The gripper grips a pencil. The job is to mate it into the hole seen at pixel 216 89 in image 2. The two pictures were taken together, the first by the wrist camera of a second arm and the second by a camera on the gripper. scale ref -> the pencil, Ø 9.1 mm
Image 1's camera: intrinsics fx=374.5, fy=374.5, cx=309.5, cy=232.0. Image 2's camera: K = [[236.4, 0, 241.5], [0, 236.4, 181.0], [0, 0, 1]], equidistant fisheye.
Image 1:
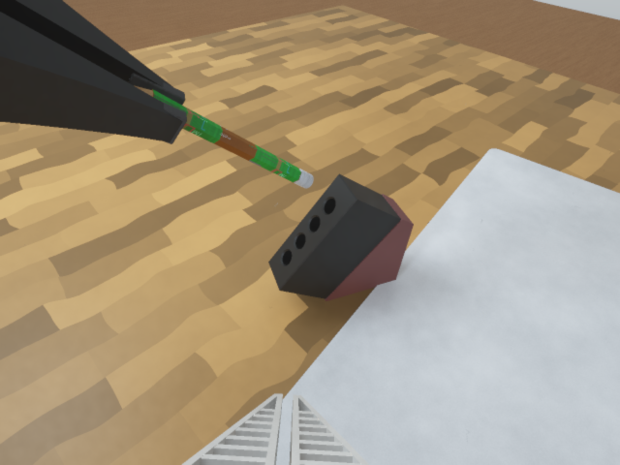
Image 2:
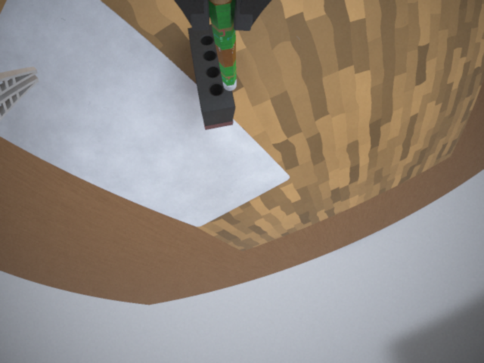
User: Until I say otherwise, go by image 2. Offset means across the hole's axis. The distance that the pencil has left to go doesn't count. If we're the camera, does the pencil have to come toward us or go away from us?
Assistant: away from us
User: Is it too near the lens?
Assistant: Yes
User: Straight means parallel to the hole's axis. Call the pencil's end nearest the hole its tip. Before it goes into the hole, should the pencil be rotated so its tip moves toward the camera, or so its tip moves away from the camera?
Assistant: It should be rotated so its tip moves toward the camera.
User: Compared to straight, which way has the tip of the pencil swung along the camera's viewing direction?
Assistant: Away from the camera
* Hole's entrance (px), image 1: [328, 205]
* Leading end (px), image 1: [308, 181]
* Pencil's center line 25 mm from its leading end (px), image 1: [279, 166]
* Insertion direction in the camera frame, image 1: [0.73, 0.24, 0.64]
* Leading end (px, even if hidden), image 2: [230, 85]
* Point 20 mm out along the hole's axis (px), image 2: [216, 78]
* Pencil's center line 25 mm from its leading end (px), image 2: [228, 73]
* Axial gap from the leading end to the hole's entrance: 17.0 mm
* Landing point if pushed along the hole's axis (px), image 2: [229, 93]
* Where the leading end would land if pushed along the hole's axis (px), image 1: [328, 190]
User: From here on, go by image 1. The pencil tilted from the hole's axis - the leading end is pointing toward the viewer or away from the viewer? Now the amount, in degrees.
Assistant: 7° away
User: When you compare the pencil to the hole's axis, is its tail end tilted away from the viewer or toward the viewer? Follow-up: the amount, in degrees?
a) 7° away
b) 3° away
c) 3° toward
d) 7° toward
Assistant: d
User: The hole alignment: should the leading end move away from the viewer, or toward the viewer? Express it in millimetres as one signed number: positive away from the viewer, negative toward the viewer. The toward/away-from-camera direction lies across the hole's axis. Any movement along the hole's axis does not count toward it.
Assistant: -5.9
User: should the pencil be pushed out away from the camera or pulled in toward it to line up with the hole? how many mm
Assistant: pulled in toward the camera, 5.9 mm
